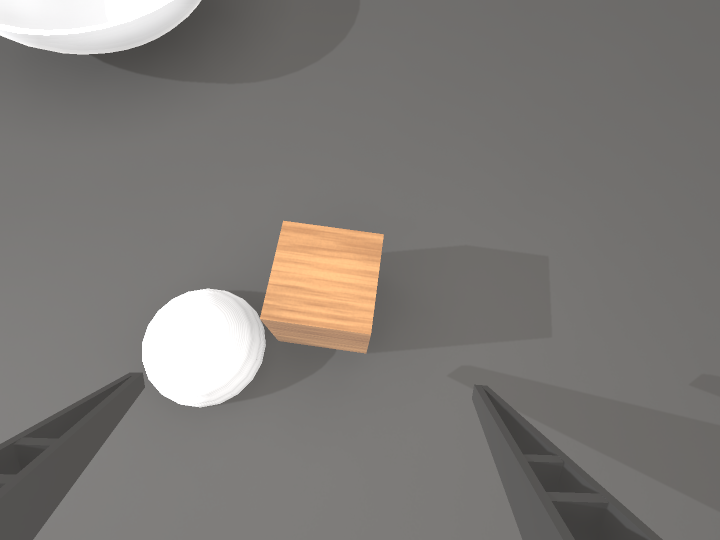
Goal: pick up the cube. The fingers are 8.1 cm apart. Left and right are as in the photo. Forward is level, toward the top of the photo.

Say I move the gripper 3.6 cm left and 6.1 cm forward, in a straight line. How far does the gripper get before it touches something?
All the way

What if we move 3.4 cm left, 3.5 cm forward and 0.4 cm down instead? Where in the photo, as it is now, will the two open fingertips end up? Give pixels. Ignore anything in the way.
(54, 254) and (338, 266)

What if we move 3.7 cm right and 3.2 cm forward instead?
(302, 261) and (592, 273)

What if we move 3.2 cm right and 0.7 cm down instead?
(281, 383) and (586, 394)

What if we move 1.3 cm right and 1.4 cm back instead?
(188, 440) and (533, 451)

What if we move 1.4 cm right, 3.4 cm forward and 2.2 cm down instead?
(240, 280) and (483, 289)
